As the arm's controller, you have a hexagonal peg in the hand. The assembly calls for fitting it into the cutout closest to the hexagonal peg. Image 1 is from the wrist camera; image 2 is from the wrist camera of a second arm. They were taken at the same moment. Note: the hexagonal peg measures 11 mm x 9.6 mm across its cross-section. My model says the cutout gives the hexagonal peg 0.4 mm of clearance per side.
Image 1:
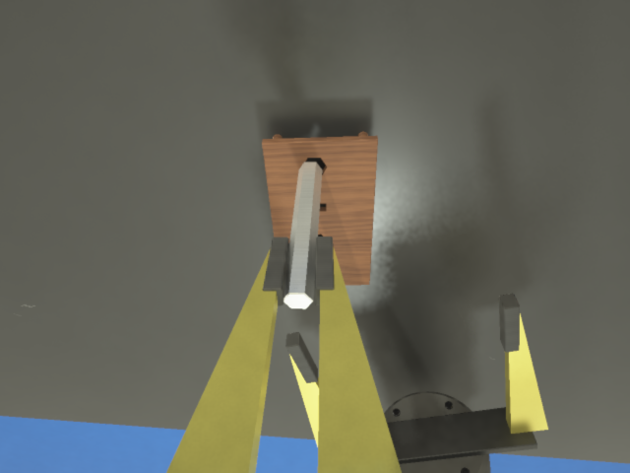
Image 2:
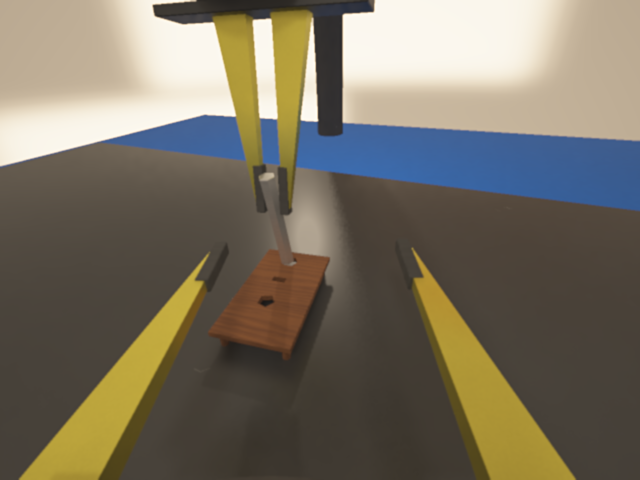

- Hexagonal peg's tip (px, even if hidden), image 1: (310, 169)
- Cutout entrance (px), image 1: (314, 167)
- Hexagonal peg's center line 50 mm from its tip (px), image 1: (302, 250)
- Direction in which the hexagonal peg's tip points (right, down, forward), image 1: [0.06, -0.74, 0.68]
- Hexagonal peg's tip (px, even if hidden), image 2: (287, 260)
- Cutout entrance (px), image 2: (289, 261)
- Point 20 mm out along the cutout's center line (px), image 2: (287, 239)
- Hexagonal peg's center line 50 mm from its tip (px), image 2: (274, 207)
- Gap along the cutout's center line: 0.9 mm
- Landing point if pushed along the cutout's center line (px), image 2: (287, 261)
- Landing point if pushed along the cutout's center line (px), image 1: (310, 168)
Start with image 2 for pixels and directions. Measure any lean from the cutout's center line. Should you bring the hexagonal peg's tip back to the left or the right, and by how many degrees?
The left, 6°
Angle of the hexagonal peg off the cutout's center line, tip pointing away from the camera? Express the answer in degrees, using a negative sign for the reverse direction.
7
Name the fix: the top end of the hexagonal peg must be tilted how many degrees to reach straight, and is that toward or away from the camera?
7 degrees away from the camera
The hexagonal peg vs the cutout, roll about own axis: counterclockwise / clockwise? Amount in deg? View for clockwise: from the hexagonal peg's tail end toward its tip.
0°
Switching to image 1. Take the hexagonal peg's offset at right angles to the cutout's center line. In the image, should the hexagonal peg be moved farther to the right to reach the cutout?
Yes
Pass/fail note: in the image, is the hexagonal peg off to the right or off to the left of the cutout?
Off to the left
